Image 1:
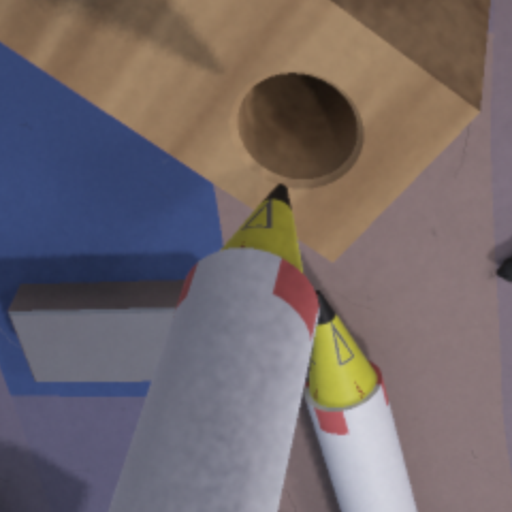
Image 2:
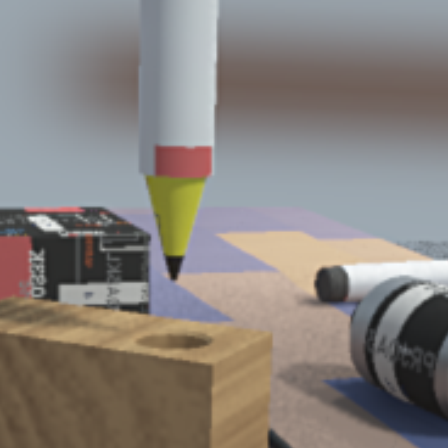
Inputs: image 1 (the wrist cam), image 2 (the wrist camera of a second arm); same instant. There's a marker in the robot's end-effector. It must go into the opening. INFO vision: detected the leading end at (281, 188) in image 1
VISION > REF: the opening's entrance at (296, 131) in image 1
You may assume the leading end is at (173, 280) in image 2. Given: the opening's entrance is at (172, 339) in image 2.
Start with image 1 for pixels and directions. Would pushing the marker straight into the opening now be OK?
Yes. It's lined up and straight, so push it straight in.
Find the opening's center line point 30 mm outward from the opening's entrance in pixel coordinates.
(257, 273)
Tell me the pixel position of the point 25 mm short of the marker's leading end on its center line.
(246, 318)
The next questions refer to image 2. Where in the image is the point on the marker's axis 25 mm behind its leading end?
(175, 161)
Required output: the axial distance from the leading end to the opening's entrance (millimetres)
13.0
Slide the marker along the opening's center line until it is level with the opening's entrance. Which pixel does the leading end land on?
(172, 339)
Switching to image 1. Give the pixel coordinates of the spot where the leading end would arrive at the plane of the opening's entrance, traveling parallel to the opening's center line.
(297, 132)
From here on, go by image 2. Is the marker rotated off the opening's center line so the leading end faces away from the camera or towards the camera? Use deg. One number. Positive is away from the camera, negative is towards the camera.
0
